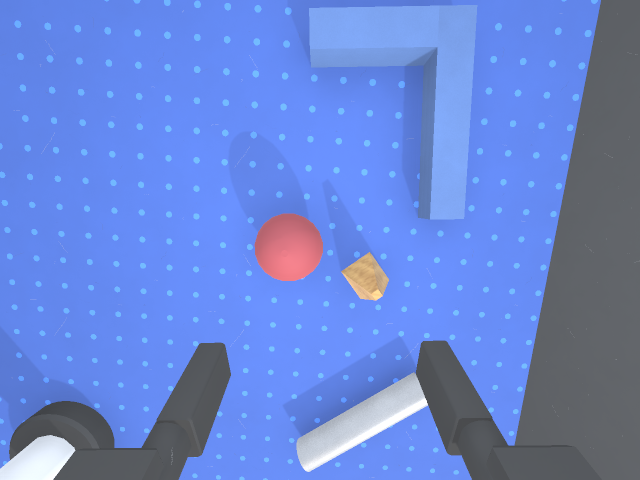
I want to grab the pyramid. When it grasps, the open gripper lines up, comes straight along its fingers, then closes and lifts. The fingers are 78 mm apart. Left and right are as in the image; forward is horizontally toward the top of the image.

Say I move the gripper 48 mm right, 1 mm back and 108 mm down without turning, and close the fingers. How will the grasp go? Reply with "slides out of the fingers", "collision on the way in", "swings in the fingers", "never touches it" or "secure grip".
secure grip
